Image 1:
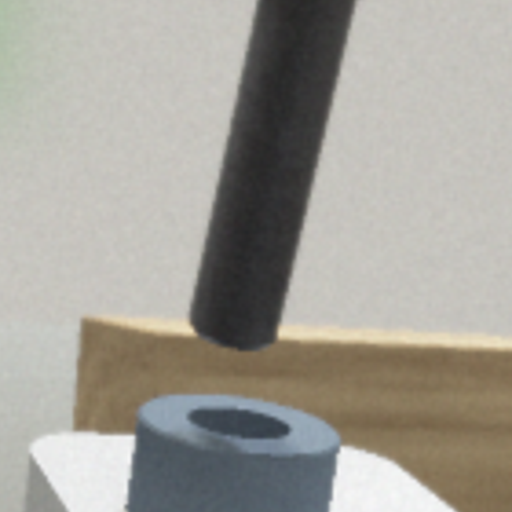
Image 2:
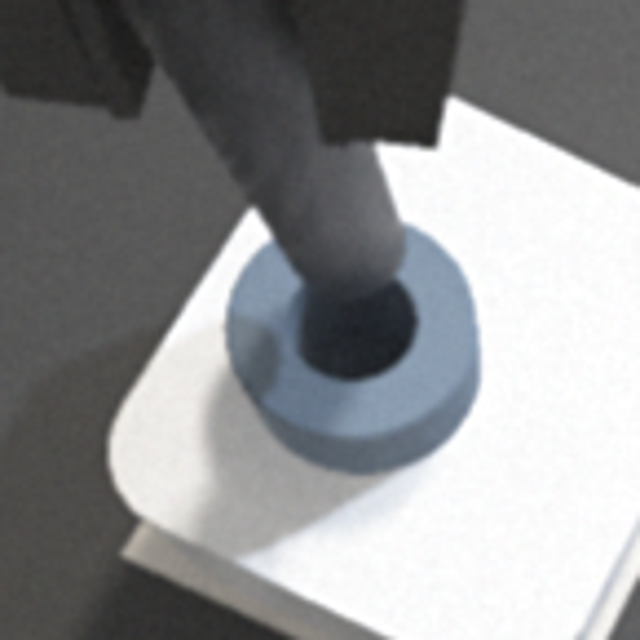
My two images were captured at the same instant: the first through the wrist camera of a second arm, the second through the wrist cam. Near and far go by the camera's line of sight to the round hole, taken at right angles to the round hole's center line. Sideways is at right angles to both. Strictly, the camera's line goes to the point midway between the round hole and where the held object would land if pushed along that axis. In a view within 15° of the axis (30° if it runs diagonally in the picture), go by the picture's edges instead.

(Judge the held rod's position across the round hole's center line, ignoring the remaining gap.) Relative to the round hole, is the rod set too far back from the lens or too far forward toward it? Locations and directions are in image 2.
Too far back from the lens, 3.3 mm.

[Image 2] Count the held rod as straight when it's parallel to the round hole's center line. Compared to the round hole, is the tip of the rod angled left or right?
Right.

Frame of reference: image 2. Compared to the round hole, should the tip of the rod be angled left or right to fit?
Left.

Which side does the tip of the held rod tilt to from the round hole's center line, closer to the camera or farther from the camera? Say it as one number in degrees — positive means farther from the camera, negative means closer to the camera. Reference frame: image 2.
7

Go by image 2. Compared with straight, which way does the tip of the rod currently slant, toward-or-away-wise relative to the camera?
Away from the camera
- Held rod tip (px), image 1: (230, 336)
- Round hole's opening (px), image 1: (239, 422)
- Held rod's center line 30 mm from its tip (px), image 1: (289, 75)
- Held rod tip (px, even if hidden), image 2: (347, 244)
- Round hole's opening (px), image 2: (352, 321)
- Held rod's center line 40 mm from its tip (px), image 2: (249, 44)
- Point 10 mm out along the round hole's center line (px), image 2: (338, 278)
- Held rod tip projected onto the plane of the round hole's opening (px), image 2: (359, 285)
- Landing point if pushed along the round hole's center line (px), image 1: (219, 413)
